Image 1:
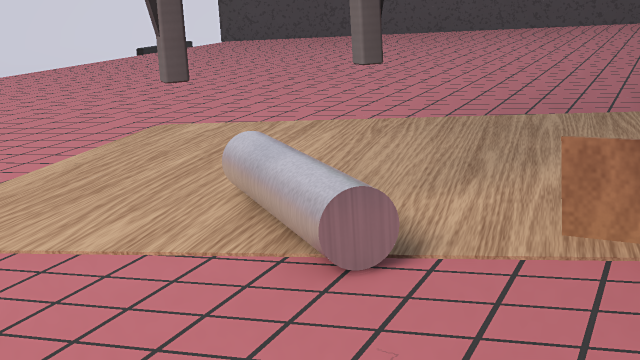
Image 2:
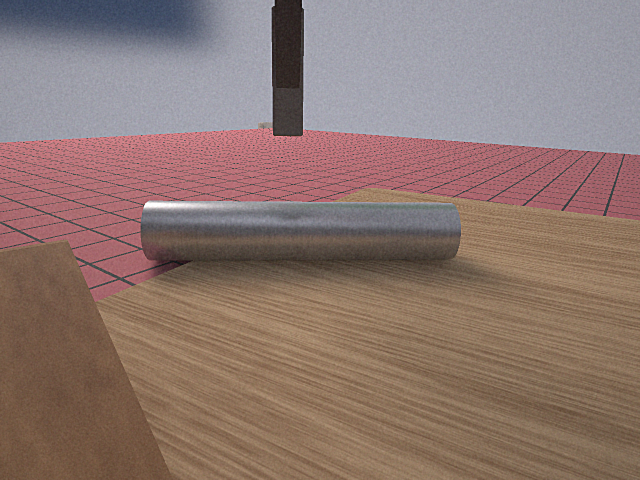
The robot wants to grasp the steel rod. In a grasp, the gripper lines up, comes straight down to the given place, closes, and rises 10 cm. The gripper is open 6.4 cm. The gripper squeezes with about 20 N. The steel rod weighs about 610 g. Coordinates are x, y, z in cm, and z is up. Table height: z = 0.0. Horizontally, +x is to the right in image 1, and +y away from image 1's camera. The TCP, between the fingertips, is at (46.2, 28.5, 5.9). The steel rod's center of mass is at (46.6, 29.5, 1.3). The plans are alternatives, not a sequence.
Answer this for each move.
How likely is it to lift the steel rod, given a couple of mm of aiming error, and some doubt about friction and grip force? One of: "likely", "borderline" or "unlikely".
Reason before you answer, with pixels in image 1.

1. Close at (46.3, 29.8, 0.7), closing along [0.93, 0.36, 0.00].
Open fingertips: (210, 215) and (366, 192)
Their height above the table: 0.7 cm
Way in: clear.
The fingers overlap it by 2.0 cm from their tips.
Width at the pads: 2.6 cm
Once gripped, the pads press on it head-on.
Weight: about 610 g
Center of mass: (295, 188), 0.4 cm horizontally from the middle of where it's gripped
The pads can hold that.
Answer: likely

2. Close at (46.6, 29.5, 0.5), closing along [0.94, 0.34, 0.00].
Open fingertips: (217, 221) and (375, 198)
Their height above the table: 0.5 cm
Way in: clear.
The fingers overlap it by 2.2 cm from their tips.
Width at the pads: 2.6 cm
Once gripped, the pads press on it head-on.
Weight: about 610 g
Center of mass: (295, 188), 0.1 cm horizontally from the middle of where it's gripped
The pads can hold that.
Answer: likely

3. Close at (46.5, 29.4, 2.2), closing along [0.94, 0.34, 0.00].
Open fingertips: (210, 176) and (370, 155)
Their height above the table: 2.2 cm
Way in: clear.
The fingers overlap it by 0.5 cm from their tips.
They meet a corner or a slope.
That's too steep for friction to hold.
Answer: unlikely

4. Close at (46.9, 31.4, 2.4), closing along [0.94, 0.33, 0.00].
Open fingertips: (224, 162) and (376, 143)
Their height above the table: 2.4 cm
Way in: clear.
The fingers overlap it by 0.3 cm from their tips.
They meet a corner or a slope.
That's too steep for friction to hold.
Answer: unlikely

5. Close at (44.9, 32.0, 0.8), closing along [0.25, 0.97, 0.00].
Open fingertips: (229, 209) and (279, 174)
Their height above the table: 0.8 cm
Way in: a finger hits the steel rod at (267, 136).
Answer: unlikely

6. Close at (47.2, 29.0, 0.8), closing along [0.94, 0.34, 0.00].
Open fingertips: (230, 216) and (389, 193)
Their height above the table: 0.8 cm
Way in: clear.
The fingers overlap it by 1.9 cm from their tips.
Width at the pads: 2.6 cm
Once gripped, the pads press on it head-on.
Weight: about 610 g
Center of mass: (295, 188), 0.7 cm horizontally from the middle of where it's gripped
The pads can hold that.
Answer: likely

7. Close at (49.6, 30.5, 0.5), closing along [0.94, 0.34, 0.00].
Open fingertips: (298, 210) and (447, 189)
Their height above the table: 0.5 cm
Way in: a finger hits the steel rod at (296, 156).
Answer: unlikely
